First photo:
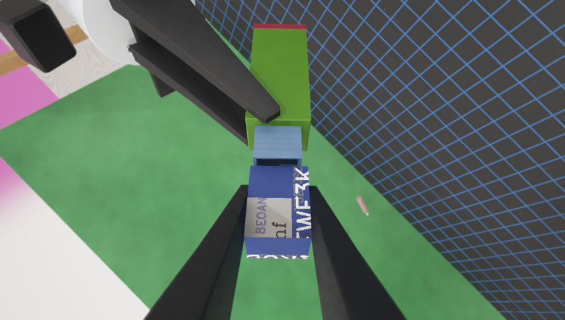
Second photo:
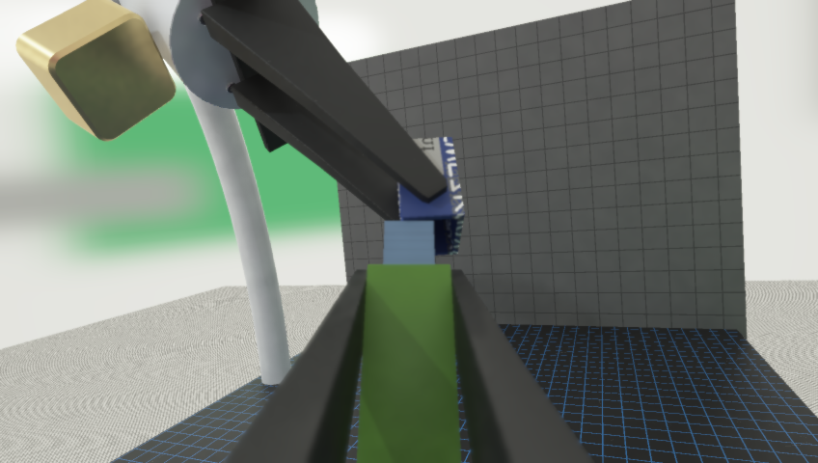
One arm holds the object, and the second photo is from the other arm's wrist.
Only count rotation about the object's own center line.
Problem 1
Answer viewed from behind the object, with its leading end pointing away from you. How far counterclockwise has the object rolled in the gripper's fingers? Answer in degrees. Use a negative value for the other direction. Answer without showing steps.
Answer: 0
